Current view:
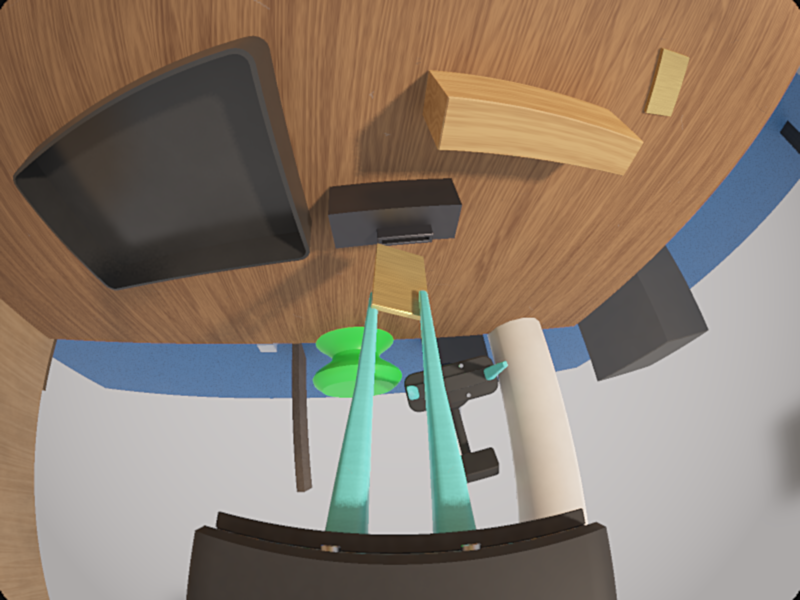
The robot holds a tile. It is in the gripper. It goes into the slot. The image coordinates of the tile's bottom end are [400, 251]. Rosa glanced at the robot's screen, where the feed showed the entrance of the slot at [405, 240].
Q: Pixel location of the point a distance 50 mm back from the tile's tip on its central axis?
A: [401, 313]
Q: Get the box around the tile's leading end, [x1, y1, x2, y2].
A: [376, 243, 423, 260]
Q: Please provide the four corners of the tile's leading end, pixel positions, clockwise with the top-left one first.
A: [377, 243], [423, 256], [421, 260], [376, 247]
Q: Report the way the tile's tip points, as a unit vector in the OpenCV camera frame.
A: [-0.01, -0.69, 0.73]
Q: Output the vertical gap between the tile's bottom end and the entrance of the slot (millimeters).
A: 8 mm
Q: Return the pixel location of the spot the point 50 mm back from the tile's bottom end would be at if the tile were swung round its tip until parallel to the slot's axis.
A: [412, 329]
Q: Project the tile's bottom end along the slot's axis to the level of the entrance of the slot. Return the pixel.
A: [398, 242]
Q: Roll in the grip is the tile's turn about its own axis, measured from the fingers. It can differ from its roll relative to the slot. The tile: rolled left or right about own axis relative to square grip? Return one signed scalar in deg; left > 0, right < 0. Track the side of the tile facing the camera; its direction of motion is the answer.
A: -20
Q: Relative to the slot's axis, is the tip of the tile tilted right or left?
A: Right
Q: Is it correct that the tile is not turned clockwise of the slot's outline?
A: No
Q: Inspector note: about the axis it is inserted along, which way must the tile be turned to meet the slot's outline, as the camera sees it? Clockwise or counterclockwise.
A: counterclockwise
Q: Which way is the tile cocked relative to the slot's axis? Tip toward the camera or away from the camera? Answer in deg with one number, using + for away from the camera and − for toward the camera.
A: 17
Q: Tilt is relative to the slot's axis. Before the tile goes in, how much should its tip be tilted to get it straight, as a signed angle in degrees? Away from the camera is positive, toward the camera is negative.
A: -17°
